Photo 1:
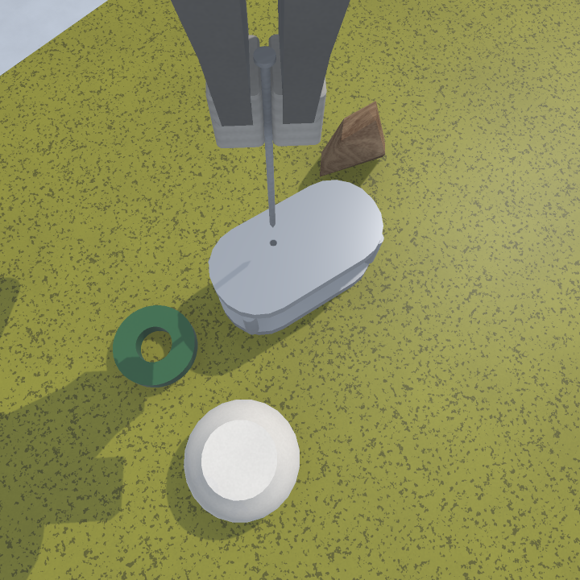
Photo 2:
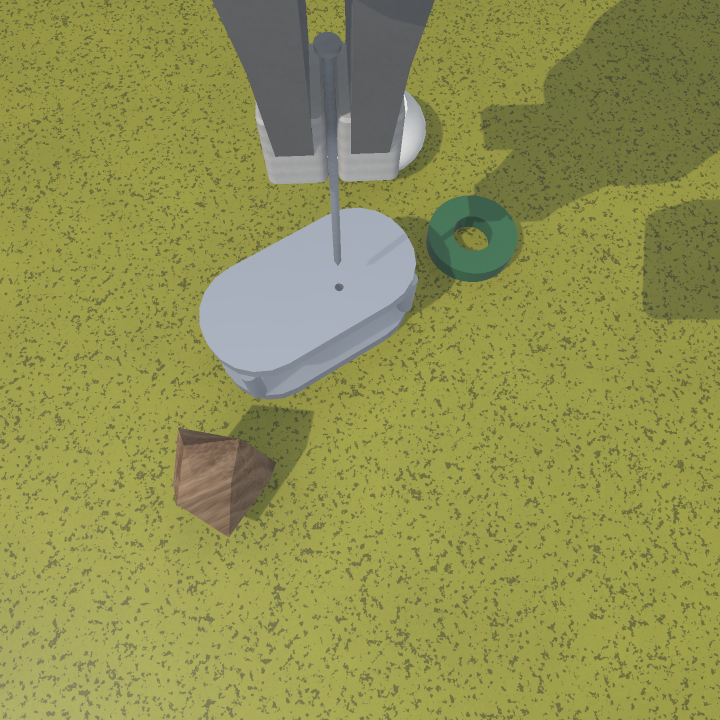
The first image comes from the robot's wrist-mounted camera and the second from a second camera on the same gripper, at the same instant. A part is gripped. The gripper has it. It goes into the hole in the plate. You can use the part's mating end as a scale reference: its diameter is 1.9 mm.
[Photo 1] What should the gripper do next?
It's lined up and straight, so push it straight in.
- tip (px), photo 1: (272, 227)
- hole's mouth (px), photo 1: (273, 242)
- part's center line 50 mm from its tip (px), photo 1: (268, 125)
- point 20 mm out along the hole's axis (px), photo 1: (272, 215)
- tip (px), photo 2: (337, 265)
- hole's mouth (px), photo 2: (339, 286)
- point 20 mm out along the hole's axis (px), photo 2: (337, 251)
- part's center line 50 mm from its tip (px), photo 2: (331, 133)
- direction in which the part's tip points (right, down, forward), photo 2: [-0.01, 0.32, 0.95]
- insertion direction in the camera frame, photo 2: [-0.01, 0.32, 0.95]
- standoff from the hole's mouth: 12.4 mm
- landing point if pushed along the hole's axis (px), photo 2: (338, 286)
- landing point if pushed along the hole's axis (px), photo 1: (273, 243)

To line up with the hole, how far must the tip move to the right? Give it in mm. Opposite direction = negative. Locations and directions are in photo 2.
0.1
